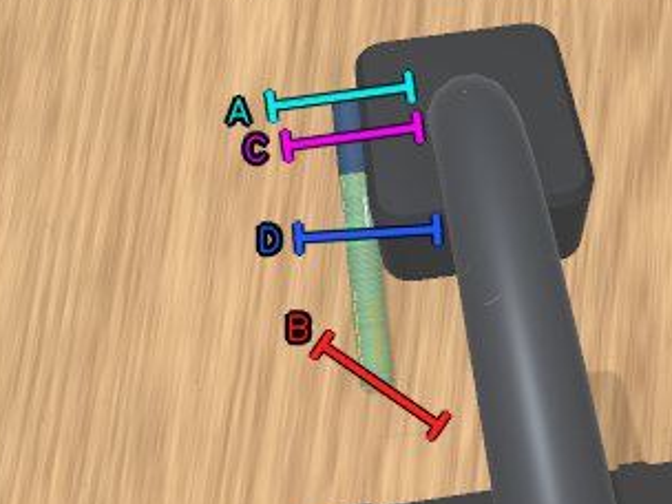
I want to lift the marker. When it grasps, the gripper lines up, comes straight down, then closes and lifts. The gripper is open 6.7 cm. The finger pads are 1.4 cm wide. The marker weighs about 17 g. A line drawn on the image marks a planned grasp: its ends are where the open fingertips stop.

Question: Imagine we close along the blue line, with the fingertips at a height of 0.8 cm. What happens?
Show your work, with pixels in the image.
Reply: Open fingertips: (298, 238) and (437, 229)
Way in: clear.
The fingers overlap it by 0.8 cm from their tips.
Width at the pads: 1.5 cm
Once gripped, the pads press on it about 5° from head-on.
Weight: about 17 g
Center of mass: (361, 235), 0.1 cm horizontally from the middle of where it's gripped
The pads can hold that.
Answer: It's held firmly, and lifts cleanly.
